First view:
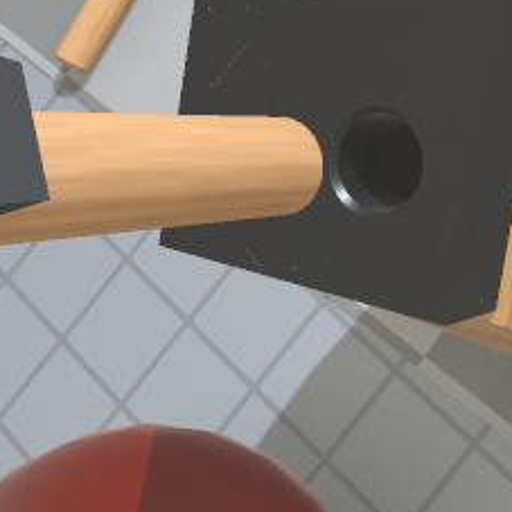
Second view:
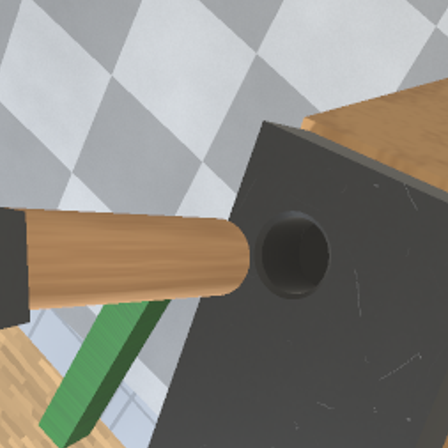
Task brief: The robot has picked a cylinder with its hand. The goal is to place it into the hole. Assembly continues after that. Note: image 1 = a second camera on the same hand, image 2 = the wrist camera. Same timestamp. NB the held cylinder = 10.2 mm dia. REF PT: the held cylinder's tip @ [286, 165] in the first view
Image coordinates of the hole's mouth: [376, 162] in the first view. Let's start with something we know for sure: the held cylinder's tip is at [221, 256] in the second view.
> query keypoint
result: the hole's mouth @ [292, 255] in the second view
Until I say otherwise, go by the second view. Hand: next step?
It's lined up and straight, so push it straight in.
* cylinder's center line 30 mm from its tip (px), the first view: [67, 175]
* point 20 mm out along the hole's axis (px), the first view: [274, 166]
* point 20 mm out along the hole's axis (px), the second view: [211, 257]
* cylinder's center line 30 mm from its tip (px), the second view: [48, 259]
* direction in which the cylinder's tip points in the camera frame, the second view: [0.36, -0.03, 0.93]
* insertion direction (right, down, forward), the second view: [0.36, -0.04, 0.93]
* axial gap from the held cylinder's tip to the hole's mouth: 18 mm
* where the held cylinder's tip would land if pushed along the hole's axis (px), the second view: [292, 255]
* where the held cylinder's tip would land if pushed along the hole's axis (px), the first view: [376, 162]
